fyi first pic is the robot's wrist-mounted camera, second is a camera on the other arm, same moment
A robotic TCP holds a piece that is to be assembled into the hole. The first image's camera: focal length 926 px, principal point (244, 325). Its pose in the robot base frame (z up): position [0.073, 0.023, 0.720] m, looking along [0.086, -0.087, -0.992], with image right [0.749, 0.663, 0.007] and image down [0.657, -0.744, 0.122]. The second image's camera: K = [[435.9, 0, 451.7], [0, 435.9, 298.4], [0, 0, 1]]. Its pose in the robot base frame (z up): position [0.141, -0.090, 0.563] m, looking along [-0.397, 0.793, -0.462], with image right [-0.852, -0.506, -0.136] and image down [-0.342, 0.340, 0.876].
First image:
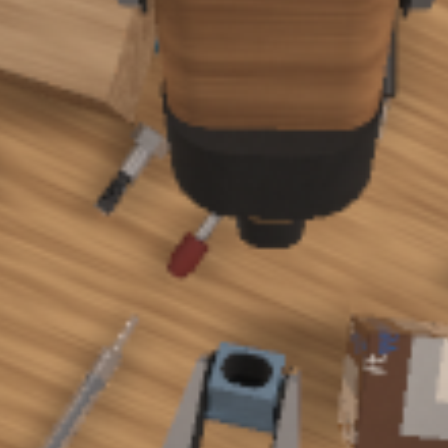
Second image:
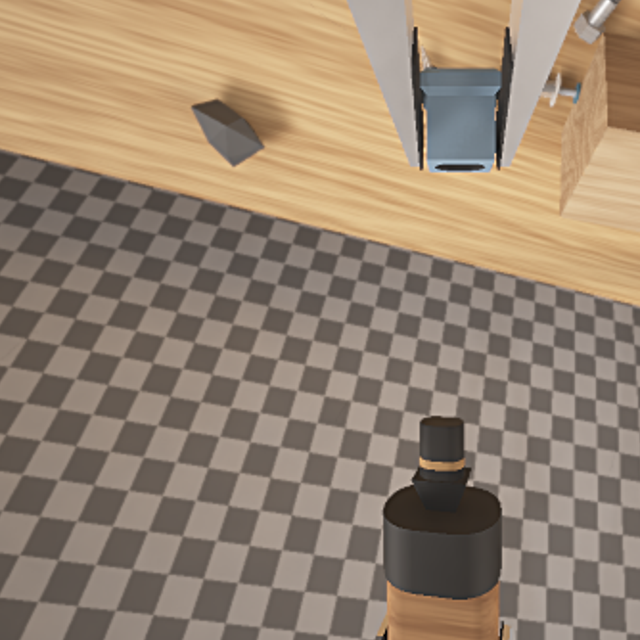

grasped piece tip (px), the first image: (270, 229)
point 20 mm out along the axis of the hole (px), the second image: (460, 239)
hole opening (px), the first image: (246, 369)
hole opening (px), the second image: (460, 167)
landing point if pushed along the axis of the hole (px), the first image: (265, 375)
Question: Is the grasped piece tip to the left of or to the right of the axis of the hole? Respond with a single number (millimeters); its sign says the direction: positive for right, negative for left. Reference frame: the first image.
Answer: 5.1
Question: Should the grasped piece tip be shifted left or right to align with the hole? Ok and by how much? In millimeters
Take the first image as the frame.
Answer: left, 5.1 mm
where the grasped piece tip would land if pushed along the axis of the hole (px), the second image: (441, 167)
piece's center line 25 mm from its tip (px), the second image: (442, 504)
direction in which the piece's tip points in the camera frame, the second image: [-0.01, -1.00, -0.06]
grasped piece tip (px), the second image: (441, 421)
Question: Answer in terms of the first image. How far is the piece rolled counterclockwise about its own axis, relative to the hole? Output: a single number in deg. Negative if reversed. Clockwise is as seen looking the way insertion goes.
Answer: 10
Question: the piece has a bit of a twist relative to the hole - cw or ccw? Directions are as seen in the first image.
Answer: ccw
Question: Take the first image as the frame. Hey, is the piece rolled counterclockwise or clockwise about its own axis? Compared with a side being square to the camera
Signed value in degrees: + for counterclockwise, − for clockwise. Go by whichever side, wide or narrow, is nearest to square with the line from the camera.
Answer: -1
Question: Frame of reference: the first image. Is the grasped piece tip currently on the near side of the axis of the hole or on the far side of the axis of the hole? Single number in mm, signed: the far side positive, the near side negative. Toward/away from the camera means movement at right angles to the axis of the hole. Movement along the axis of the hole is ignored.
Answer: -1.5
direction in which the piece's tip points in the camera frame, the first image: [0.02, 0.43, 0.90]
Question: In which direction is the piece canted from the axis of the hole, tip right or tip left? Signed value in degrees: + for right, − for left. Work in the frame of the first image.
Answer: 1
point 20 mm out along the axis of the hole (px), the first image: (246, 337)
